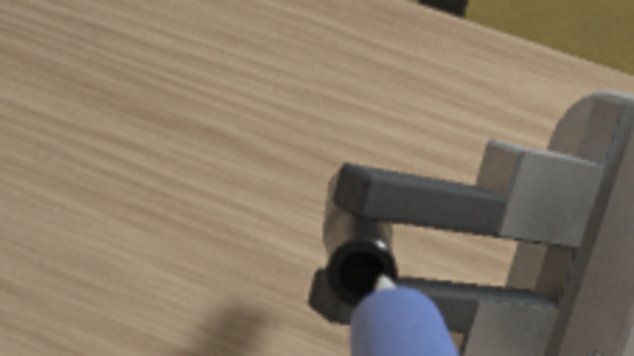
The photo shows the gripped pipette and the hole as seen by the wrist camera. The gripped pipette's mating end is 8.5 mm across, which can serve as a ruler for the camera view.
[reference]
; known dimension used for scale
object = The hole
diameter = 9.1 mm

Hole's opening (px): [361, 274]
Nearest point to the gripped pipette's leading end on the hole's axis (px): [364, 301]
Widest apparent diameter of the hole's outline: 48 px
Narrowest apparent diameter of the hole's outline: 47 px
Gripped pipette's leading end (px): [383, 281]
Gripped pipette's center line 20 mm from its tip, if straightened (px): [389, 309]
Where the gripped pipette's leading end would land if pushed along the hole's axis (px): [378, 257]
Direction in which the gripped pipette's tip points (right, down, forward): [0.00, -0.26, 0.96]
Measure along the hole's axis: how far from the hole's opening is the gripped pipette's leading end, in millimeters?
Hard to tell from nearly end-on: roughly 6 to 26 mm. A look from the side would help.
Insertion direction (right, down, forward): [0.00, -0.27, 0.96]
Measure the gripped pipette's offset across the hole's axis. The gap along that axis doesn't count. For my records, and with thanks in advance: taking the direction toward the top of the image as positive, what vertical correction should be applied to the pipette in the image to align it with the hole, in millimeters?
-3.3 mm
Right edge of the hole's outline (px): [385, 274]
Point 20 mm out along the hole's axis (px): [364, 297]
